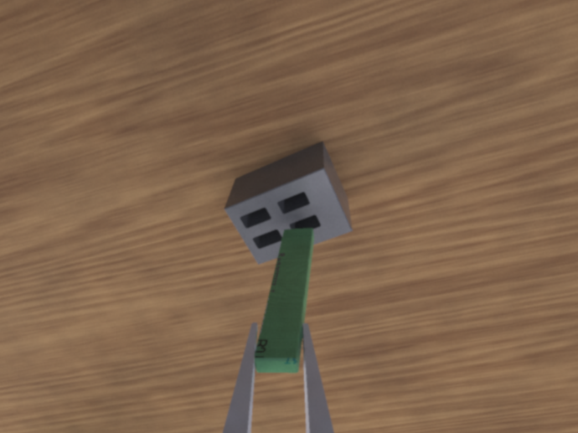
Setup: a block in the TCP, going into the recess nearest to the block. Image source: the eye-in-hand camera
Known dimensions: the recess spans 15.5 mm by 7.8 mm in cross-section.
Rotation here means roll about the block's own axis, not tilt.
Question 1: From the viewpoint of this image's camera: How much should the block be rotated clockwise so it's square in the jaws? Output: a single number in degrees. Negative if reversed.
+8
